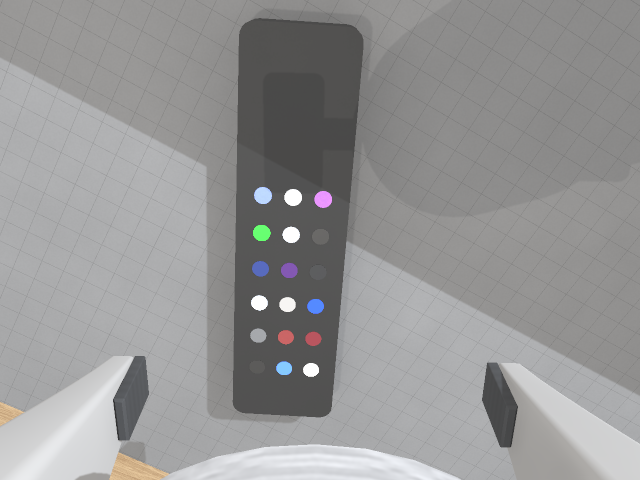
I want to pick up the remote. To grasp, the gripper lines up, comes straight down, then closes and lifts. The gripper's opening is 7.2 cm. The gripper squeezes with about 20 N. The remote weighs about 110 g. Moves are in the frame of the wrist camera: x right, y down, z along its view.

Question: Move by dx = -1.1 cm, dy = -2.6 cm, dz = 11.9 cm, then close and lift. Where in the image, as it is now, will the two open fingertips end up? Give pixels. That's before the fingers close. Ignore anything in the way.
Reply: [203, 246] and [380, 249]

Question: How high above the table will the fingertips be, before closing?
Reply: 2.1 cm

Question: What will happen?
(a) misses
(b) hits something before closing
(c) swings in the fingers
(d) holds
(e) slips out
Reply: a

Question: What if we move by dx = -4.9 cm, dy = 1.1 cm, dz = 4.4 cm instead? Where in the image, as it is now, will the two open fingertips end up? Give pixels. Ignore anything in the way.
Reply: [19, 378] and [272, 383]

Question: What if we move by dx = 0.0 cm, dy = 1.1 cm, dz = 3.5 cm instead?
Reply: [183, 388] and [450, 393]

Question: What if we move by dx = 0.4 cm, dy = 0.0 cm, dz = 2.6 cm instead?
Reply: [190, 352] and [471, 357]

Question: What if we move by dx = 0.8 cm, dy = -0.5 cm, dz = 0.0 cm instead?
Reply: [185, 351] and [521, 357]

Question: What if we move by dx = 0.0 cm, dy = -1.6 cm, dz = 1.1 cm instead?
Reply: [160, 294] and [471, 300]
